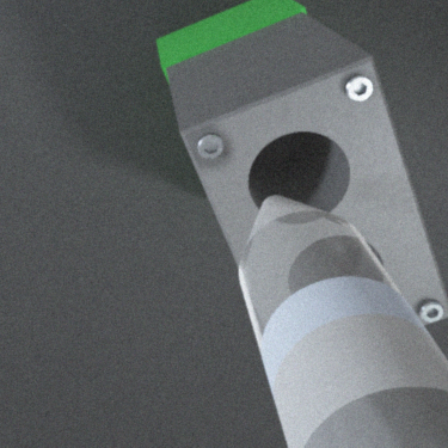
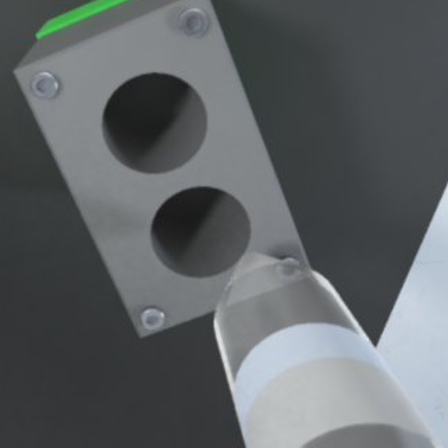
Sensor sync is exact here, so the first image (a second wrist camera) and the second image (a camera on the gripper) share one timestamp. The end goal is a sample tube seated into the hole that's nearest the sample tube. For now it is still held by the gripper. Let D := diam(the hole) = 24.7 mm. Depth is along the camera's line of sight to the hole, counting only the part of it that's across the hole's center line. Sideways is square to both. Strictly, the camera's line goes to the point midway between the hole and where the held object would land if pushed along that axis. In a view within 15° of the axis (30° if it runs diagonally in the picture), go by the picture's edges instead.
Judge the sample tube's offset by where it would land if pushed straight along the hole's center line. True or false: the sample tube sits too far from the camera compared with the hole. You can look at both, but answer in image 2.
True
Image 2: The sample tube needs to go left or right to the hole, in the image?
Left
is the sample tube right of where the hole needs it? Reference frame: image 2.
yes
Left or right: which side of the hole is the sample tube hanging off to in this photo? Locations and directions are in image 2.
right
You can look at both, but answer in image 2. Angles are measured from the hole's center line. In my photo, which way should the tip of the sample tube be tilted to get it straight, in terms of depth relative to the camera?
Toward the camera
